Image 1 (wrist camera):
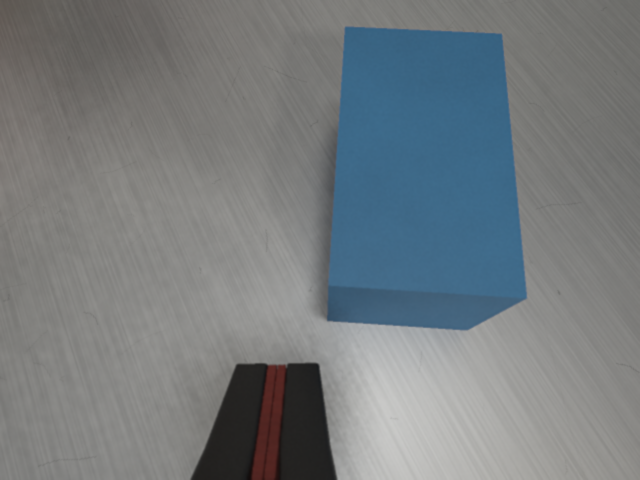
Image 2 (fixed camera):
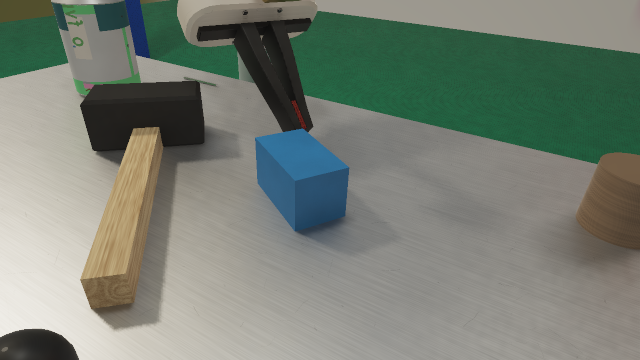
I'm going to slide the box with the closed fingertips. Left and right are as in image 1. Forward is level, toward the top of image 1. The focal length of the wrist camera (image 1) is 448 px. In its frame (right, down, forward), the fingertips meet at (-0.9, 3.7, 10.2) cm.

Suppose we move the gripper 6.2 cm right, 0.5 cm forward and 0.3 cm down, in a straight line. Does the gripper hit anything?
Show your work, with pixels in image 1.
Path of the gripper's tip: (280, 402) to (543, 378)
Height above the table: 2.5 cm to 2.2 cm
Nothing is in the way.
Answer: No.
